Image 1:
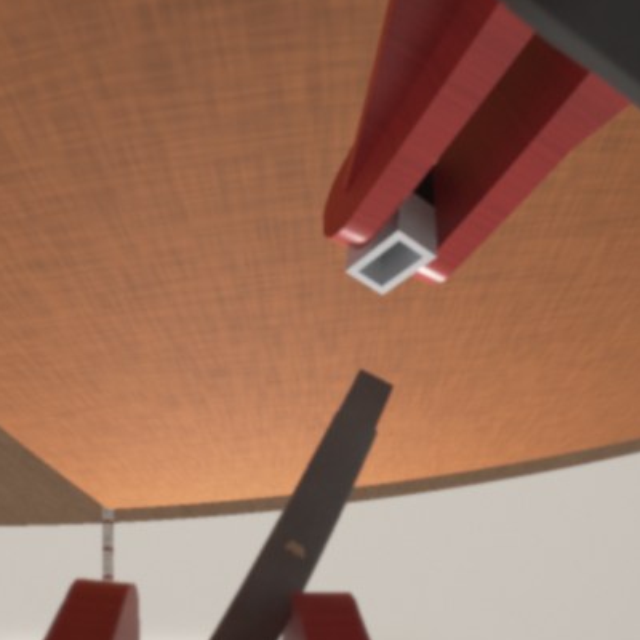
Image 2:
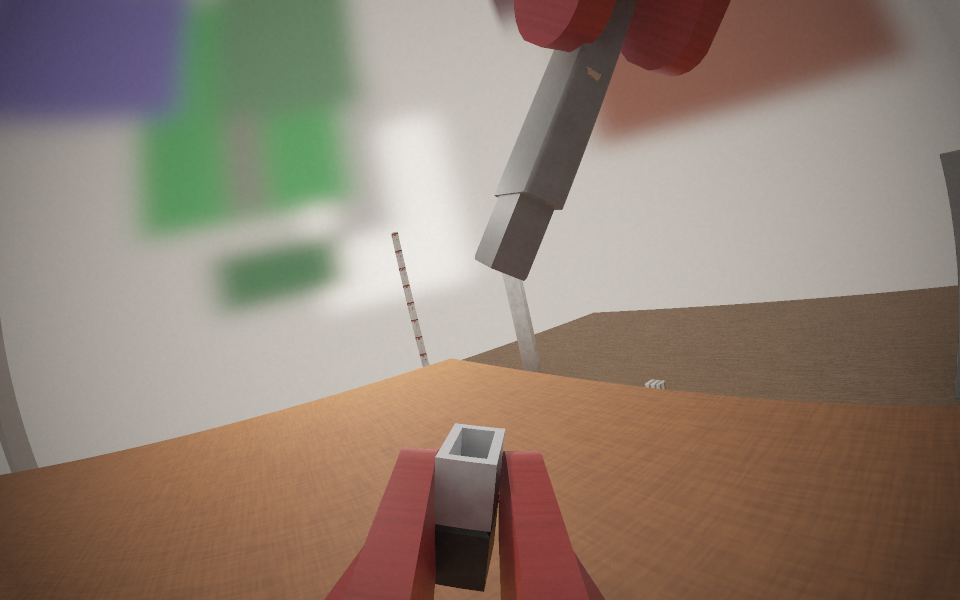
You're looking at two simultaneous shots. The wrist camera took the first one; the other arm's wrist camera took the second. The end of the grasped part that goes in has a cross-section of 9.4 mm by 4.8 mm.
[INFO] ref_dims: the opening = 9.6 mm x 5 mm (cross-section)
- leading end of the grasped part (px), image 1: (365, 397)
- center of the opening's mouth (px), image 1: (390, 264)
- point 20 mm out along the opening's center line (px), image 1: (382, 374)
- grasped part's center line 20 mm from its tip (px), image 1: (306, 518)
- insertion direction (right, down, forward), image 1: [0.22, -0.79, 0.58]
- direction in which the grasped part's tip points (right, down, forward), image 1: [0.47, -0.60, 0.65]
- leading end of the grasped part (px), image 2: (497, 269)
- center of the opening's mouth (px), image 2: (473, 442)
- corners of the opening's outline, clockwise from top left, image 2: (462, 427), (495, 431), (487, 458), (448, 454)
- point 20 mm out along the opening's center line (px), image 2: (482, 299)
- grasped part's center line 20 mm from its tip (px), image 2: (551, 133)
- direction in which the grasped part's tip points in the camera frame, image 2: [-0.37, 0.92, 0.11]
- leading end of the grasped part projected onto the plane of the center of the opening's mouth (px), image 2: (485, 440)
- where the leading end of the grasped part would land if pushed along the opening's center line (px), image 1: (377, 262)
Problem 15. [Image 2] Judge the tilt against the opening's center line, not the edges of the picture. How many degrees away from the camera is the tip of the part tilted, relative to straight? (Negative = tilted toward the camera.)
3°
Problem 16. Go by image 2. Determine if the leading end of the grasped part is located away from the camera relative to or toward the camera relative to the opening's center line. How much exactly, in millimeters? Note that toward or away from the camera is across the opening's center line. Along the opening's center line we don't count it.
0.9 mm away
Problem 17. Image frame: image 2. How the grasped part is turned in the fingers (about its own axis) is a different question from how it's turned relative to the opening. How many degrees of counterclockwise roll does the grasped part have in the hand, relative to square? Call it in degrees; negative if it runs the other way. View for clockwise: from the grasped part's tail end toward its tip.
-9
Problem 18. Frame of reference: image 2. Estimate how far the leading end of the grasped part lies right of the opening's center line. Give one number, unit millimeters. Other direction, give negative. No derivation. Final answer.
1.7
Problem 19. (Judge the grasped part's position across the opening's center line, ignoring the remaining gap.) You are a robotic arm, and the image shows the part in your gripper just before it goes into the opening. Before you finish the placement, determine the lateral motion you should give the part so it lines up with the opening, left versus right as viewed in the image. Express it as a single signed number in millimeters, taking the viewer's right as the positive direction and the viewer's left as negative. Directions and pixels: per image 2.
-1.7 mm
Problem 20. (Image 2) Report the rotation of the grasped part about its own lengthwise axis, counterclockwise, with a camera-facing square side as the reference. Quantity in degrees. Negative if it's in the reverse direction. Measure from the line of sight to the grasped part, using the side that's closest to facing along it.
18
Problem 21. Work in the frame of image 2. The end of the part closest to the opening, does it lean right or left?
It leans left.
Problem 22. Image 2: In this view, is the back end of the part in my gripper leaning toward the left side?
No
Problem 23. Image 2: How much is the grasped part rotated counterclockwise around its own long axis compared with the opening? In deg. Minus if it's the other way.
23
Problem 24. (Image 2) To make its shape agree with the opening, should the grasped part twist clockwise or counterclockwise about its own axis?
clockwise
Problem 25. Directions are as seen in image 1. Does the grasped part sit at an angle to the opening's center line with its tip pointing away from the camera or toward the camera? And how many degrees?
13° away
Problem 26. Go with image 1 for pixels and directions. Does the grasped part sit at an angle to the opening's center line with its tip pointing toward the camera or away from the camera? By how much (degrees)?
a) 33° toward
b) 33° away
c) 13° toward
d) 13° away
d
